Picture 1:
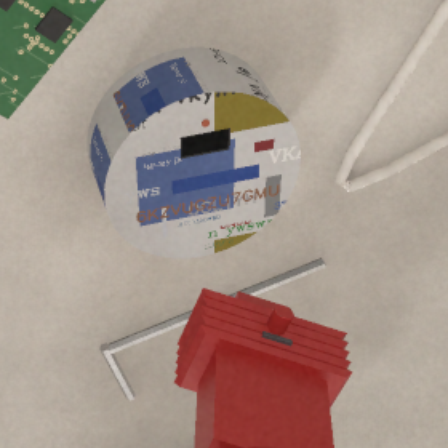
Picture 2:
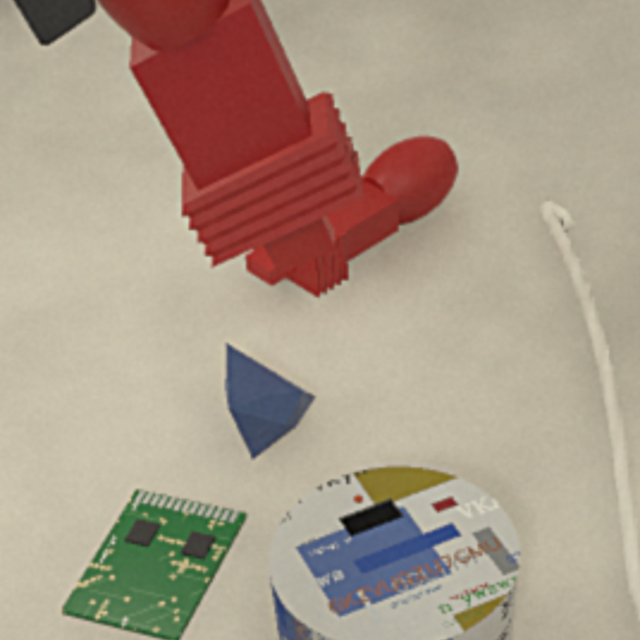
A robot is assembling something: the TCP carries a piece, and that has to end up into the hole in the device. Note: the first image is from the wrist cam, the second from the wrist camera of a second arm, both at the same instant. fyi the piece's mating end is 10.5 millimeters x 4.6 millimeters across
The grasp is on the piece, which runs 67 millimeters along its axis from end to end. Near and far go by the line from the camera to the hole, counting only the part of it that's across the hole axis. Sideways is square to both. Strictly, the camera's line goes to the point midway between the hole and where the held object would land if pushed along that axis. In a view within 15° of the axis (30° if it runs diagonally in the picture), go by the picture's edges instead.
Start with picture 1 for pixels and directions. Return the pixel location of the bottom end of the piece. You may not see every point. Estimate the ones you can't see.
(259, 307)
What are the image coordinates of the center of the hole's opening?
(205, 143)
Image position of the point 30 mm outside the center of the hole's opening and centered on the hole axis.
(246, 221)
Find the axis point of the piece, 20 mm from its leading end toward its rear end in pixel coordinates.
(261, 380)
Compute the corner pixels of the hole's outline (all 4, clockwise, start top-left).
(181, 138), (229, 129), (228, 148), (182, 157)
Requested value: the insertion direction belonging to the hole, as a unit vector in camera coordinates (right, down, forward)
[-0.20, -0.64, 0.74]
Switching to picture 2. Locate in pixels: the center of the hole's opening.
(371, 517)
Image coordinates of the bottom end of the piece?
(307, 254)
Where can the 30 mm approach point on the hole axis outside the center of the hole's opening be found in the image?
(366, 399)
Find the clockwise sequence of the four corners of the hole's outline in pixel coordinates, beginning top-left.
(339, 518), (390, 499), (402, 516), (351, 535)
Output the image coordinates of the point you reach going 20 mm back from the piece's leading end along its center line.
(254, 150)
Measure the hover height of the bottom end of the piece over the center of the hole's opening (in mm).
59.9 mm
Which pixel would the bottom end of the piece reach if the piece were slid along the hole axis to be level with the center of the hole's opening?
(328, 515)
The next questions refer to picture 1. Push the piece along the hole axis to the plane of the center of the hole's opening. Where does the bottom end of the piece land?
(174, 132)
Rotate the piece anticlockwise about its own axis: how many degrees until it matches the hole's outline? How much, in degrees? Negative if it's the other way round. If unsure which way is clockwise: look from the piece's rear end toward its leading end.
21
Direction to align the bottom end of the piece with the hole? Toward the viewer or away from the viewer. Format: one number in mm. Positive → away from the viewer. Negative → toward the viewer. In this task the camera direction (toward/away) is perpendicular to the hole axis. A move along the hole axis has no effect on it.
7.1
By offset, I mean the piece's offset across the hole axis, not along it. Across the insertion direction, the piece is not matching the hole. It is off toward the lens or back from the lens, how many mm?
Toward the lens, 7.1 mm.
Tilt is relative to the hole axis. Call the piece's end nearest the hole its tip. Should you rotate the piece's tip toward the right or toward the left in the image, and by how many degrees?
Toward the left, 14°
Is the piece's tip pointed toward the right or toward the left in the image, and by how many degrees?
Toward the right, 14°
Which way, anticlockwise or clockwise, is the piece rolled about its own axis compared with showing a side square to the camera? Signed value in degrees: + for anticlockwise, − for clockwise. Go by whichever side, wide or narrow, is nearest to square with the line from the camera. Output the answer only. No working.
-23
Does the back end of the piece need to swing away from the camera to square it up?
Yes
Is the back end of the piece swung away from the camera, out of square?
No
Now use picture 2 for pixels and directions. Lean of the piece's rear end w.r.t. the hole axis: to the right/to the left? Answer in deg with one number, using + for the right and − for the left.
-20
